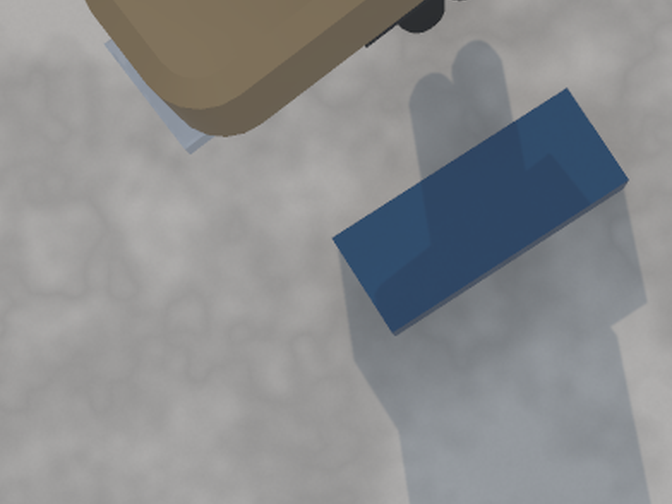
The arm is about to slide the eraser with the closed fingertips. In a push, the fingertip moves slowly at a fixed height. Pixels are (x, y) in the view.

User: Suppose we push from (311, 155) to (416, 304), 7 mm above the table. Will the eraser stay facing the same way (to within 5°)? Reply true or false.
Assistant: false
